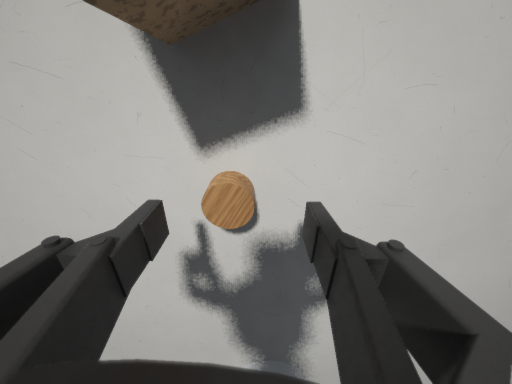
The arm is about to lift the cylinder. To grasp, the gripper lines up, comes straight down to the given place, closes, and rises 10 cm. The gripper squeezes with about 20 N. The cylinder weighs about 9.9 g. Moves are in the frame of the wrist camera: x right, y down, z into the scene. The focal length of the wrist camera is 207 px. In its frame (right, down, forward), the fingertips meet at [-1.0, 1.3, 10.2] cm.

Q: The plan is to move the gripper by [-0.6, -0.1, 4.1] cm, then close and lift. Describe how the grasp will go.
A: It's held firmly, and lifts cleanly.

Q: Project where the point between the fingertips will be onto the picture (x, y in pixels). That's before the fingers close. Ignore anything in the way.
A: [233, 208]
